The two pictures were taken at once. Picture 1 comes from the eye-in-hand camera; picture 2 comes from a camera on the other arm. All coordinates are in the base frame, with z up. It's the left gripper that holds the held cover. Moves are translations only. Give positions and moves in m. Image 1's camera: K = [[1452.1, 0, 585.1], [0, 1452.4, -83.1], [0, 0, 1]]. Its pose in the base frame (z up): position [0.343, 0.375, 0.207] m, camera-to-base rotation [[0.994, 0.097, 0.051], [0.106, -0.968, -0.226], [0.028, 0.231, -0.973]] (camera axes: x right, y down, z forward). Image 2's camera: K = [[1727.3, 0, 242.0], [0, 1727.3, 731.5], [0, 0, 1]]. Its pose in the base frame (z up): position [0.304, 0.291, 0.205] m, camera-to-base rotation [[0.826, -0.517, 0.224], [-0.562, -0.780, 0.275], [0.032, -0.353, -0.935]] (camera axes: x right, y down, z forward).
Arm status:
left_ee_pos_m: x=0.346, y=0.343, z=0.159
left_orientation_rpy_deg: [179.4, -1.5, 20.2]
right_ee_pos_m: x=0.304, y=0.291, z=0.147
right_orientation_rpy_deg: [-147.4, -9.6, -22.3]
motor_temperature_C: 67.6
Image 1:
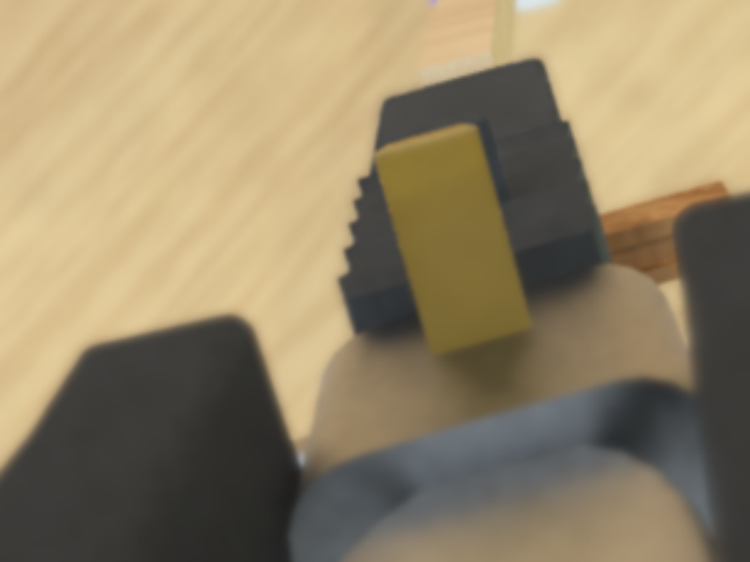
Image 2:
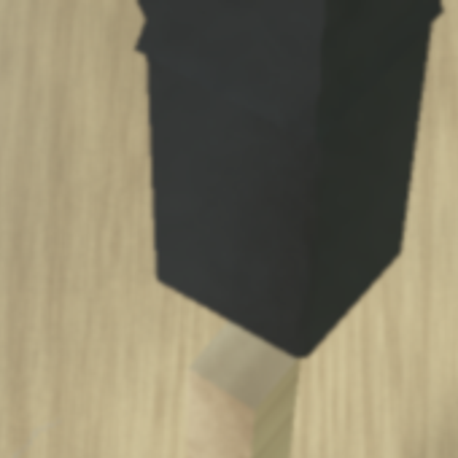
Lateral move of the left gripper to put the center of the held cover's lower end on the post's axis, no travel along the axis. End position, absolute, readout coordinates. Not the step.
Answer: x=0.344, y=0.344, z=0.159
